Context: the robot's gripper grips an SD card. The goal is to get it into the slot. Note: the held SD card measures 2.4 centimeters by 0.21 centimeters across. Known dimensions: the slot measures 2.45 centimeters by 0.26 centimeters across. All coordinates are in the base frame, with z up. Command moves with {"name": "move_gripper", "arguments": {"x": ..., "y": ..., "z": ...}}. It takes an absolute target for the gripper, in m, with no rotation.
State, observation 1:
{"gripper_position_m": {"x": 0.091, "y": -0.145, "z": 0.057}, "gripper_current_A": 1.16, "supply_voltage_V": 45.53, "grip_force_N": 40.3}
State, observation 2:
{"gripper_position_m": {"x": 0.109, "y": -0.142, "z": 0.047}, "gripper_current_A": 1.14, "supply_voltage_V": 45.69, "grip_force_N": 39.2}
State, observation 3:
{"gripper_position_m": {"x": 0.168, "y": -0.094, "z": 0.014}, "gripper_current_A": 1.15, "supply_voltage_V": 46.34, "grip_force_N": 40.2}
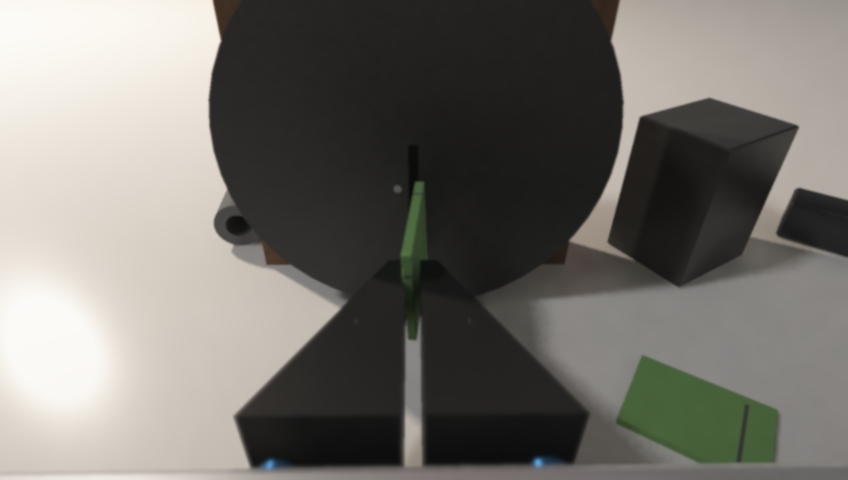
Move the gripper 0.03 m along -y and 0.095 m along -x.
{"name": "move_gripper", "arguments": {"x": 0.073, "y": -0.124, "z": 0.014}}
